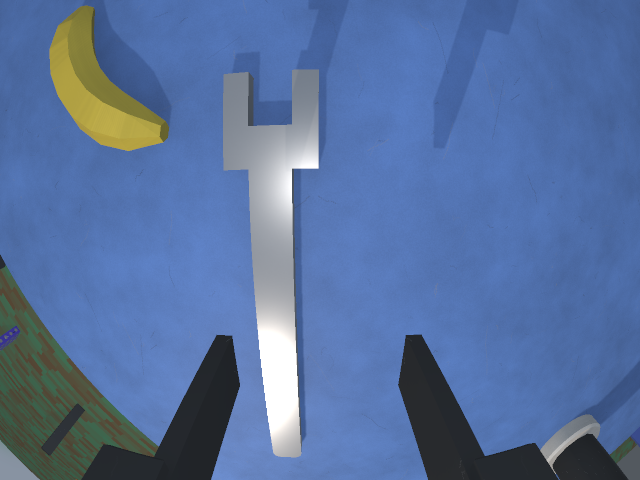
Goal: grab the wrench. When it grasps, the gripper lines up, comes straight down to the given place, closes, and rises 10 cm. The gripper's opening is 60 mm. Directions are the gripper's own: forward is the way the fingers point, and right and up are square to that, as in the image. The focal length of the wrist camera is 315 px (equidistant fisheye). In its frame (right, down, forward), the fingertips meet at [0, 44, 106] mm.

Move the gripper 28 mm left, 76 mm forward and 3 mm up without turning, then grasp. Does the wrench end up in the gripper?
Yes

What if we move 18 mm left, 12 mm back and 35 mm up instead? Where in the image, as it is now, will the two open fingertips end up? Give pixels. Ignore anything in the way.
[159, 283] and [362, 286]

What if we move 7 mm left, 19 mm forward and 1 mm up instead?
[229, 332] and [374, 333]

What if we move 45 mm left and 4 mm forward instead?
[136, 344] and [277, 356]

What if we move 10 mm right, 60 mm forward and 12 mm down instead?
[281, 314] and [391, 313]
